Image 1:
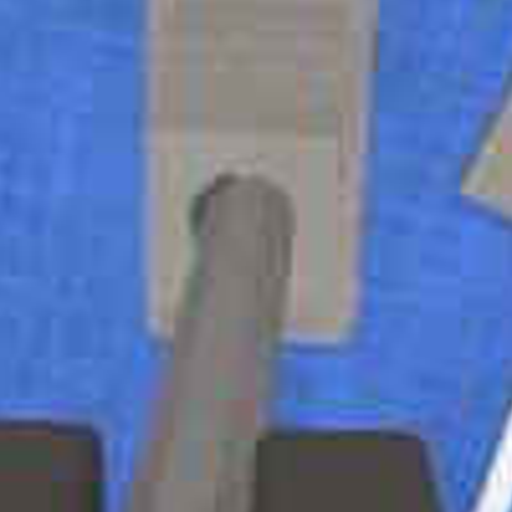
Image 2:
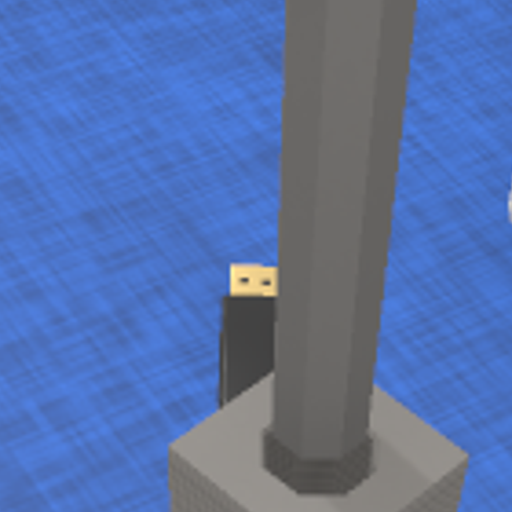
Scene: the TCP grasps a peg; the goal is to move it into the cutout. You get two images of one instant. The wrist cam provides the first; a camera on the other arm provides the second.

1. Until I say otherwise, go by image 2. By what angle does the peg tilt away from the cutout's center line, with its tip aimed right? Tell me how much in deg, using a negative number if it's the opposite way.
1
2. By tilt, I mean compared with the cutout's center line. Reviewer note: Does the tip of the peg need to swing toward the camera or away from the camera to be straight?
The tip needs to swing 2° toward the camera.
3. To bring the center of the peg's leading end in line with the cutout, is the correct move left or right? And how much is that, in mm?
0 mm
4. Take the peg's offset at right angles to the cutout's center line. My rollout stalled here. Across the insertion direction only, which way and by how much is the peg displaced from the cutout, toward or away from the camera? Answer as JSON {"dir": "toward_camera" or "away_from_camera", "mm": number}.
{"dir": "away_from_camera", "mm": 2}
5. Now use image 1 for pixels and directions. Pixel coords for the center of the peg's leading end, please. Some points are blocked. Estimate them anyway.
(252, 216)
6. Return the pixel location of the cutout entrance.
(239, 224)
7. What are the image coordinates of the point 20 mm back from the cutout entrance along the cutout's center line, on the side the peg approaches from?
(229, 305)
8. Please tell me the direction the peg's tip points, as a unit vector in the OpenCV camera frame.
[0.07, -0.47, 0.88]
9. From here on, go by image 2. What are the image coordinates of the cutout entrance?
(320, 450)
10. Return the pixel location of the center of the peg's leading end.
(319, 425)
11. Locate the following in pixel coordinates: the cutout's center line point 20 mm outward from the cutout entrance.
(336, 282)
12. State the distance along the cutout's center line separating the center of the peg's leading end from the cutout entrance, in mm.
1 mm
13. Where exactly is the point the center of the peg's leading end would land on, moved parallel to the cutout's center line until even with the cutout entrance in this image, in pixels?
(318, 434)
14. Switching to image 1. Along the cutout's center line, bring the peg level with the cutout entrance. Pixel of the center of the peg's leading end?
(252, 211)
